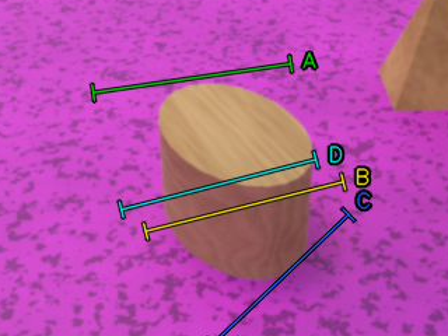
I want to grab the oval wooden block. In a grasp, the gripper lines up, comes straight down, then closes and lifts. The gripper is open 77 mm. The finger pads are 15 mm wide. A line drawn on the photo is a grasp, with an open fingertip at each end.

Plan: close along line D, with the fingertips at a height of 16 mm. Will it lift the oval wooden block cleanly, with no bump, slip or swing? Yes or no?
Yes
